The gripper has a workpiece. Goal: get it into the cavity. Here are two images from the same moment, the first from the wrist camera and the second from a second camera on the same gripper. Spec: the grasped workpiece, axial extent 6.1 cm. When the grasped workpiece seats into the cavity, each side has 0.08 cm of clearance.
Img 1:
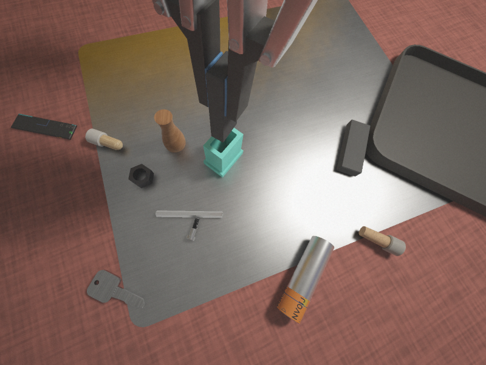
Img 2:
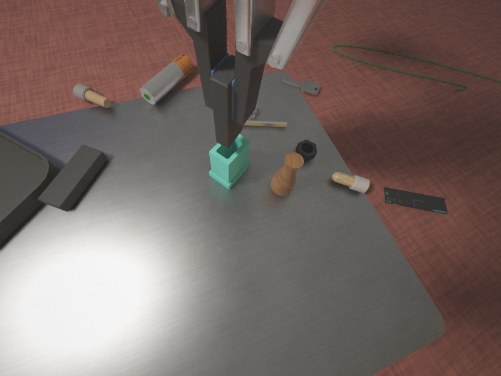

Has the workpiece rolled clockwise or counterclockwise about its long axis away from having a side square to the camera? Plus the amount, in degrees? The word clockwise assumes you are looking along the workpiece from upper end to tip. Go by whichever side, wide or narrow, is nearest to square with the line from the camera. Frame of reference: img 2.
32 deg clockwise
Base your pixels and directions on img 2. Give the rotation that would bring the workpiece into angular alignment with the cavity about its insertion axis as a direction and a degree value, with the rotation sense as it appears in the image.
clockwise 6 deg
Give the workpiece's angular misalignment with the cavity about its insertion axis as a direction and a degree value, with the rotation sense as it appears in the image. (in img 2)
anticlockwise 6 deg
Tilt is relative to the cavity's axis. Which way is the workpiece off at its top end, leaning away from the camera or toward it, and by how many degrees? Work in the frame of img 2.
Toward the camera, 4°
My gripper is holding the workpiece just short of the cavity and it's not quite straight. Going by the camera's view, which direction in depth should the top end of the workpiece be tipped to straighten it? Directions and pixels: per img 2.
Away from the camera
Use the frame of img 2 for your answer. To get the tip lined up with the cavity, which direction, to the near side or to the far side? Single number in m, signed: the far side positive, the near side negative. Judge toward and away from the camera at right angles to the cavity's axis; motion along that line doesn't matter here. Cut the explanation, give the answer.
0.0007
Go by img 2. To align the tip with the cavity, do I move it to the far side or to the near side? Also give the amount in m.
0.0007 m to the far side
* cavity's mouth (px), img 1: (223, 139)
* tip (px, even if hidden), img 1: (224, 130)
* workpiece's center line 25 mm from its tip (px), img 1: (224, 109)
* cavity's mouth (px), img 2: (230, 146)
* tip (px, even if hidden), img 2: (229, 136)
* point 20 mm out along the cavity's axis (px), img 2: (230, 130)
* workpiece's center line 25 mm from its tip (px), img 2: (229, 114)
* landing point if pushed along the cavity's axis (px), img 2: (229, 147)
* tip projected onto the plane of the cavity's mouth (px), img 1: (224, 139)
